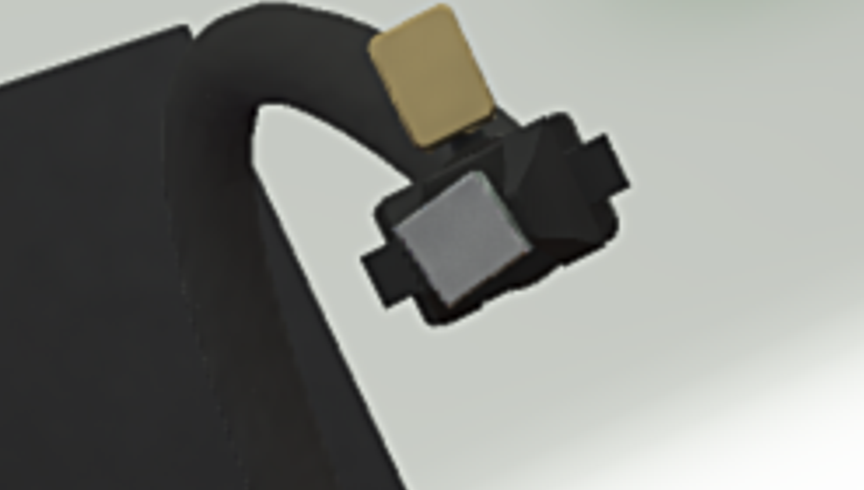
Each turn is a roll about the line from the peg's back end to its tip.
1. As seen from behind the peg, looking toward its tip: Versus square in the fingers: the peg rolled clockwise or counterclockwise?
Clockwise
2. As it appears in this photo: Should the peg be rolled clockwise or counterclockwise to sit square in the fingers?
Clockwise
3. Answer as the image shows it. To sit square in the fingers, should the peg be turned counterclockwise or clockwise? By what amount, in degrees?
8.9° clockwise
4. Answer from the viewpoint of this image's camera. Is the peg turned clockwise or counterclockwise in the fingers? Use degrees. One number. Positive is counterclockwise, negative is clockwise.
8.9
